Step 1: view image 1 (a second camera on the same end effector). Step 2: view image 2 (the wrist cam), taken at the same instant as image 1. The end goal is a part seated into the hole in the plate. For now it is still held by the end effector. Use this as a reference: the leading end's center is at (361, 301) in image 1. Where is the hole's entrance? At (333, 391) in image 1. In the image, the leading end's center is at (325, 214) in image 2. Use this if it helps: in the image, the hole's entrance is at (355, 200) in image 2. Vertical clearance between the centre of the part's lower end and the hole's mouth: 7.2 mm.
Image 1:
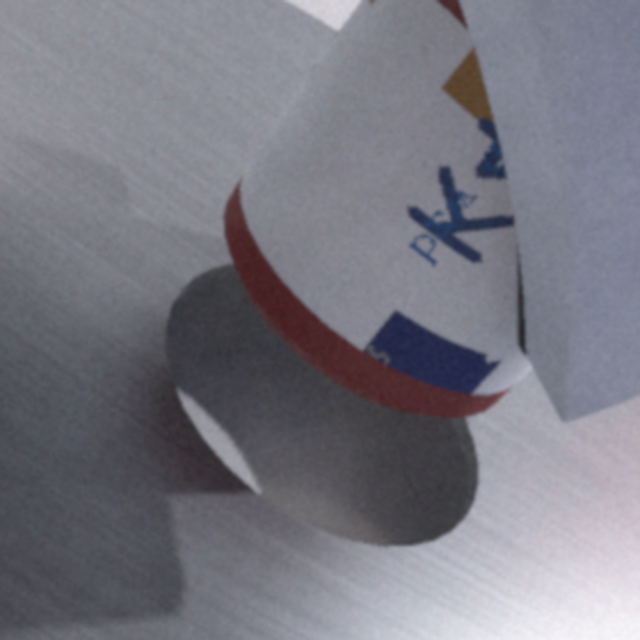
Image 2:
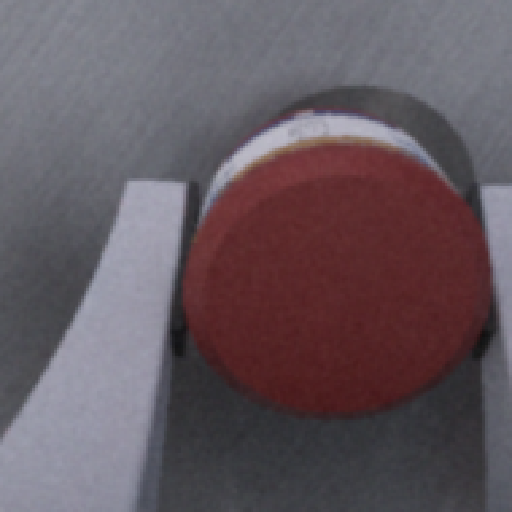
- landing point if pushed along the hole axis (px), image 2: (322, 201)
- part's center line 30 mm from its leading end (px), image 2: (338, 288)
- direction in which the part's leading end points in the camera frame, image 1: [-0.63, 0.65, 0.42]
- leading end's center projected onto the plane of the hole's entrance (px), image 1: (320, 355)

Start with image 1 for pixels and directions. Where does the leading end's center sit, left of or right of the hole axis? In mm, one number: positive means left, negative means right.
+2.9

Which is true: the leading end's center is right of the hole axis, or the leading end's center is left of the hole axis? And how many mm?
left, 2.9 mm

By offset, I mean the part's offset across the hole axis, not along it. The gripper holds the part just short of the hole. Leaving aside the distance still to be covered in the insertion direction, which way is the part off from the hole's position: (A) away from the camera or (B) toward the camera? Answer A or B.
A

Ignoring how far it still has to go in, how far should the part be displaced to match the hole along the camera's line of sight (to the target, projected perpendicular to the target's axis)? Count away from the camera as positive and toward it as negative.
-3.2 mm
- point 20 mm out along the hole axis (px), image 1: (467, 226)
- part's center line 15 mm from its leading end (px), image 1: (464, 172)
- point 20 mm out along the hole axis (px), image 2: (368, 240)
